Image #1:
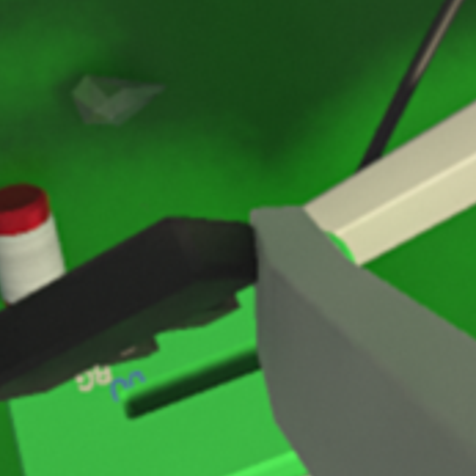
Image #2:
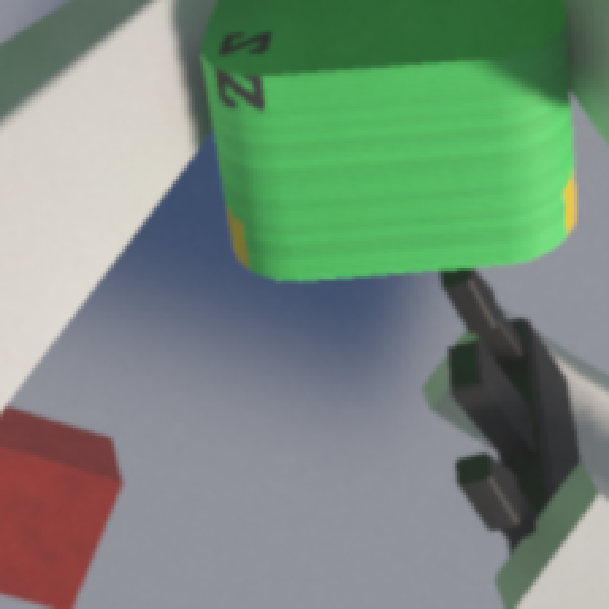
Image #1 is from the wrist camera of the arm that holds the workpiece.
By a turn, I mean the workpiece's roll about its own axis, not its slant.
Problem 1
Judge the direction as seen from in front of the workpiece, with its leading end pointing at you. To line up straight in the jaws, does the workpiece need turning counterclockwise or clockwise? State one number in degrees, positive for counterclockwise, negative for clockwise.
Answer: 22
